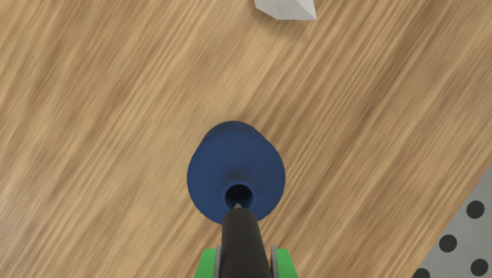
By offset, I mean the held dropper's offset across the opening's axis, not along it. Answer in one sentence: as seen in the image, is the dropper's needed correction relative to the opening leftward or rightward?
Its needed correction is rightward.

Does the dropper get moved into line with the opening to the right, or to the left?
right

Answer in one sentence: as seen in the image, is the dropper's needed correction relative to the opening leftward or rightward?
Its needed correction is rightward.

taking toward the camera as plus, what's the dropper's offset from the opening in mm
-1.2 mm

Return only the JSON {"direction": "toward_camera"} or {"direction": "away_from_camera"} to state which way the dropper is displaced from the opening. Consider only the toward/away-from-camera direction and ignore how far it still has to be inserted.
{"direction": "away_from_camera"}
